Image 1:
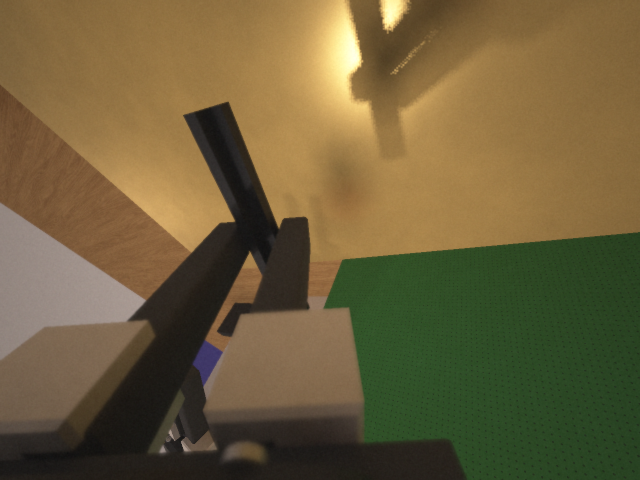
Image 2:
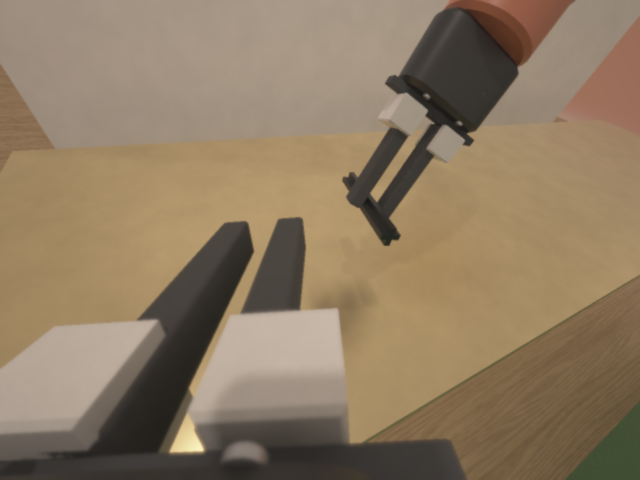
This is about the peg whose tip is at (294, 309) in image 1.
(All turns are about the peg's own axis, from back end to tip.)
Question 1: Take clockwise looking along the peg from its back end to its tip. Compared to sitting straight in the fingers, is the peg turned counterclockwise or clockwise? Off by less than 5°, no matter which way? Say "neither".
Clockwise
